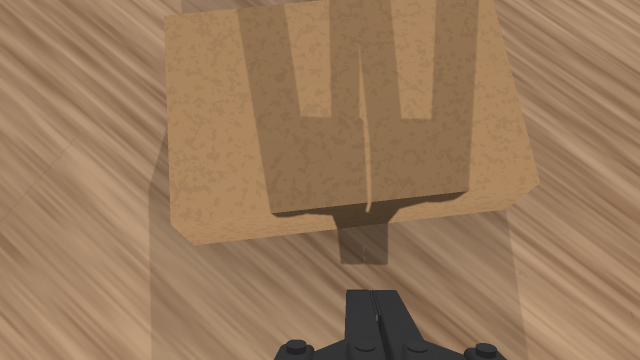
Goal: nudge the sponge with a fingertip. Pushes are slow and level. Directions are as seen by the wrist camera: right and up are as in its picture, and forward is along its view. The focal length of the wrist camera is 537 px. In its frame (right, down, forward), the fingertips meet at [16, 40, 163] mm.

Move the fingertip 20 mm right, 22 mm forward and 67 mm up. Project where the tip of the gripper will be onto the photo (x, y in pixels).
[422, 101]

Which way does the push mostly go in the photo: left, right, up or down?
up

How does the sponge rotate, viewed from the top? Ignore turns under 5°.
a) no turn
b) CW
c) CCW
c
